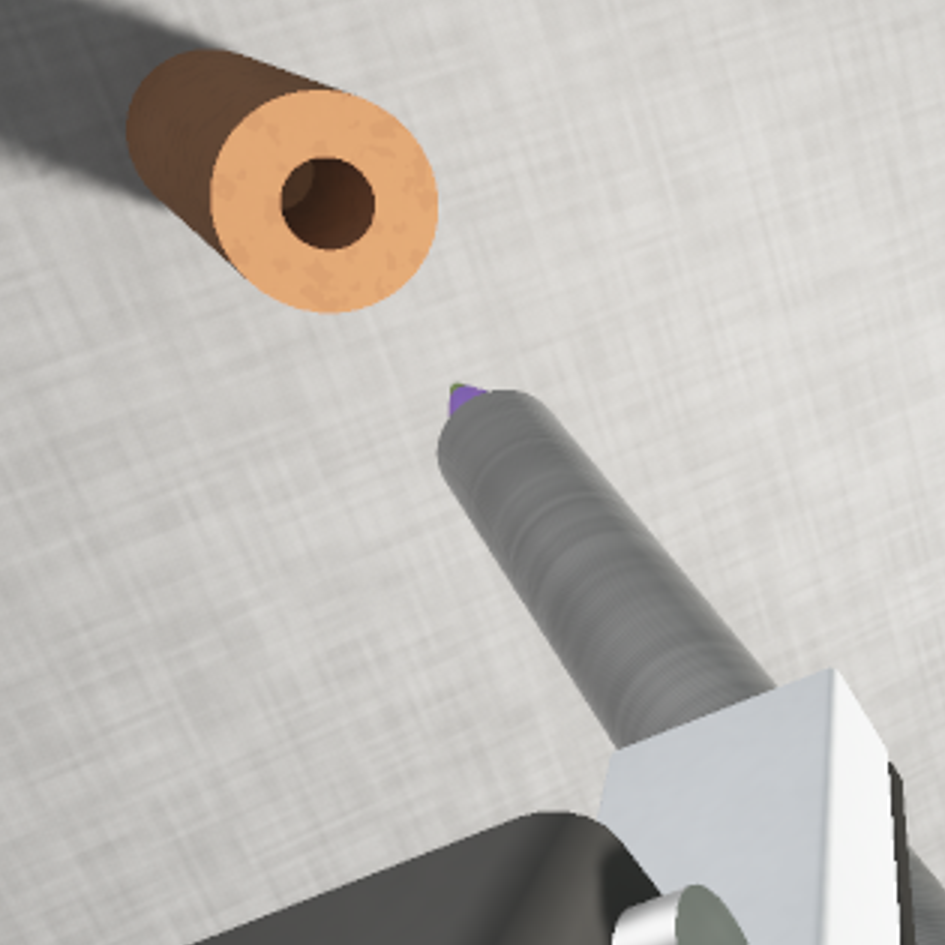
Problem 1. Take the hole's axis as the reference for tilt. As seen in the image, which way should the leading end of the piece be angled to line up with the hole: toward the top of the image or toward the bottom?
bottom
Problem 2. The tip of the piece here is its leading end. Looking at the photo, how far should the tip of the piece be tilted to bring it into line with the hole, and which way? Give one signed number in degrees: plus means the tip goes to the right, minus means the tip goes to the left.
-2°
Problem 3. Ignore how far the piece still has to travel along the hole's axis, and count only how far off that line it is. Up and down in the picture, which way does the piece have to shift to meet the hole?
Up
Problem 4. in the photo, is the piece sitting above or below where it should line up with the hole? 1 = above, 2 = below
2
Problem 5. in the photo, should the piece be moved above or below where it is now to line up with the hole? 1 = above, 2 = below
1
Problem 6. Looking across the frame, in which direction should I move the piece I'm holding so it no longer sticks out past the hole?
To the right.
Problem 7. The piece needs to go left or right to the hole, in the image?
Right
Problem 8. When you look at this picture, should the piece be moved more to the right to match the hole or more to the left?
right
